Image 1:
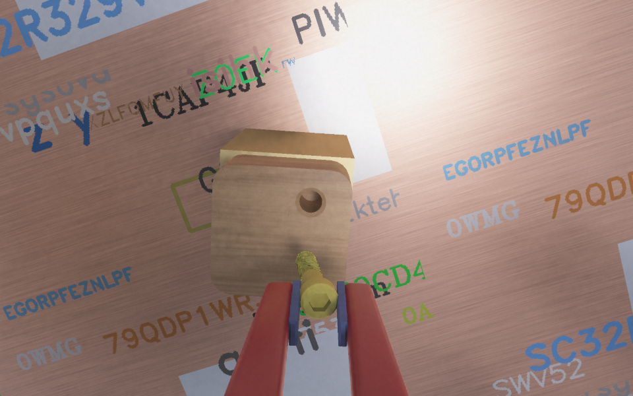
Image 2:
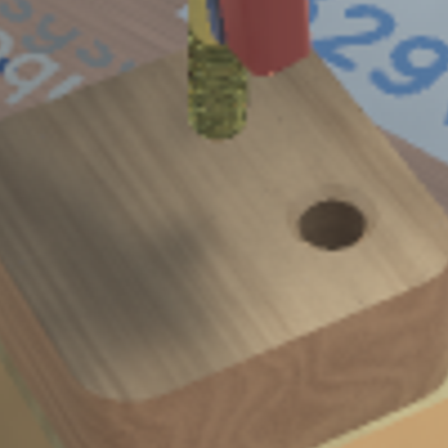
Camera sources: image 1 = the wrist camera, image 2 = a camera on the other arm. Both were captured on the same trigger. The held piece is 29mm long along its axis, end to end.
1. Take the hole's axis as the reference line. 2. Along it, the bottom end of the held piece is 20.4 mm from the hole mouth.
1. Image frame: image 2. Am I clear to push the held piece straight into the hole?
No. Tilt the held piece's rear end 4° left and 7° farther from the camera, pivoting on its tip. Move the held piece 11.2 mm right and 4.9 mm farther from the camera. Then guide it straight in.
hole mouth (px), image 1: x=310, y=202
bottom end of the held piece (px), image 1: x=305, y=260
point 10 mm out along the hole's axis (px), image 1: x=310, y=210
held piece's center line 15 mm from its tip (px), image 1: x=312, y=280
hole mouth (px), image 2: x=332, y=216
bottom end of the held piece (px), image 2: x=217, y=118
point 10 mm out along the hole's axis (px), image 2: x=329, y=150
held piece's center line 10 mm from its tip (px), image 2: x=219, y=53
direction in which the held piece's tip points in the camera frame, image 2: [-0.07, 0.57, 0.82]
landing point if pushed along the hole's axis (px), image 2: x=228, y=256
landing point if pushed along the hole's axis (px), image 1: x=307, y=238
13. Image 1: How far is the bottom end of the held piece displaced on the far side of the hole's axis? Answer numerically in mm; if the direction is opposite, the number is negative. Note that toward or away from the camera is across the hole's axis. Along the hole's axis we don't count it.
12.2
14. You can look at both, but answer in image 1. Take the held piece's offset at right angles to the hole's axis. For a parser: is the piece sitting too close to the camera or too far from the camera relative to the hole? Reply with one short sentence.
It is too far from the camera.
